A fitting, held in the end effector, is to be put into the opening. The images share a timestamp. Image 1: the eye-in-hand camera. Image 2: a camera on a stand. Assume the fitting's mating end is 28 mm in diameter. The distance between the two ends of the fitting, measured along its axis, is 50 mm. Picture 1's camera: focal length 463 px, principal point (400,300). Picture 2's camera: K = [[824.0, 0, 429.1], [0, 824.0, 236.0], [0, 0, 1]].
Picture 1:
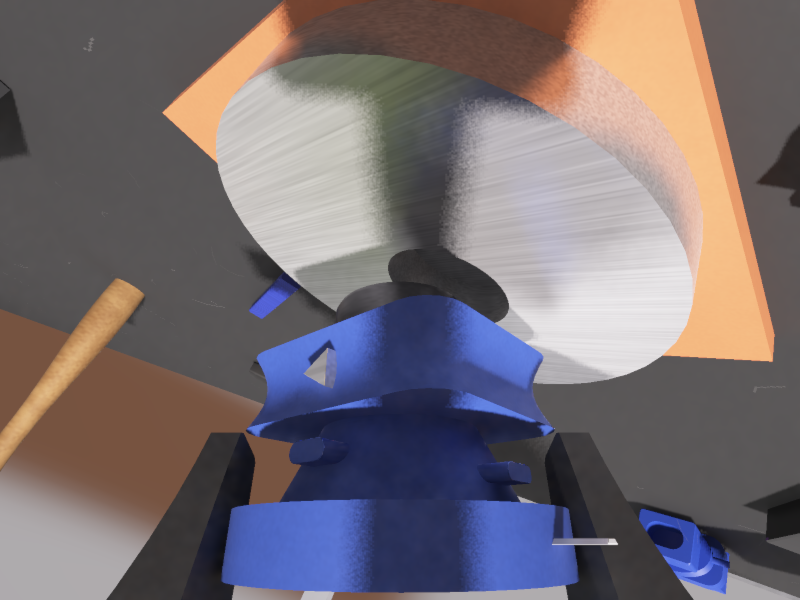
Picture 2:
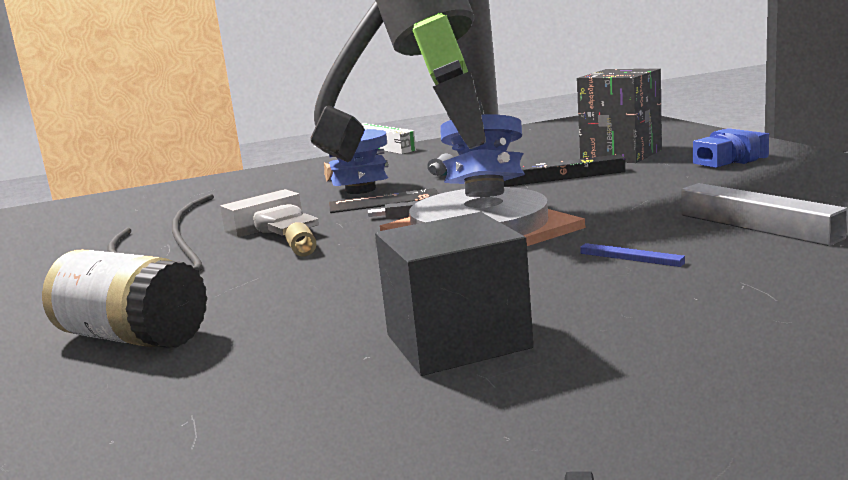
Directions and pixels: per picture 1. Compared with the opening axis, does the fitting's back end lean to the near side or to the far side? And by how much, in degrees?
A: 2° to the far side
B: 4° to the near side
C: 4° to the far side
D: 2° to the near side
B
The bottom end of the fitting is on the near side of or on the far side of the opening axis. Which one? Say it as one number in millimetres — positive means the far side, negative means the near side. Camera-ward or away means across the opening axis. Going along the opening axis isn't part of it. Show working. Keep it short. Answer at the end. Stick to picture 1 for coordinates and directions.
Picture 1: tip at (400,311), opening at (446,290)
Picture 2: tip at (484,194), opening at (483,202)
Let g be the gap along the axis, d the offset away from picture 1's camera, and s the offset to the right in picture 1
s ≈ -7.3 mm
In picture 1 it looks 8.3 mm out along the axis: 0.88 g + 0.47 d + 0.02 s = 8.3
In picture 2 it looks 1.4 mm across the axis (right is positive): 0.97 d + 0.23 s = 1.4
Solving: g = 7.9 mm, d = 3.2 mm
So: 3.2
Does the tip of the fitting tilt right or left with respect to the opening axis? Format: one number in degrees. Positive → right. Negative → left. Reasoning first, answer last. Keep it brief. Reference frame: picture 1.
Tip at (400,311)
50 mm back along its center line: (400,573)
If it were straight, that would be at (287,546)
The difference has a component of 112.9 px right
At about 5.79 px/mm, that's 112.9 / 5.79 = 19.5 mm
Its back end leans asin(19.5 / 50) = 23° that way, so its tip points left
So: -23
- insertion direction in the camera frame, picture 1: [0.40, -0.82, 0.42]
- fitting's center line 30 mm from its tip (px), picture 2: (482,152)
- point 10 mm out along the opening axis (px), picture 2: (482,189)
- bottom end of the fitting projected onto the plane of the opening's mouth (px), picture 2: (485,205)
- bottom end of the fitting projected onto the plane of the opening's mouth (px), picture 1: (413,282)
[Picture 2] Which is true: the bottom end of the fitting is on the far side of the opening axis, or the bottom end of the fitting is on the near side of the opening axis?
near side
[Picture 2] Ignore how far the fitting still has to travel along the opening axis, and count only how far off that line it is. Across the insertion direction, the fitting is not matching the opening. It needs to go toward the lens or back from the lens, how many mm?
Back from the lens, 7.9 mm.
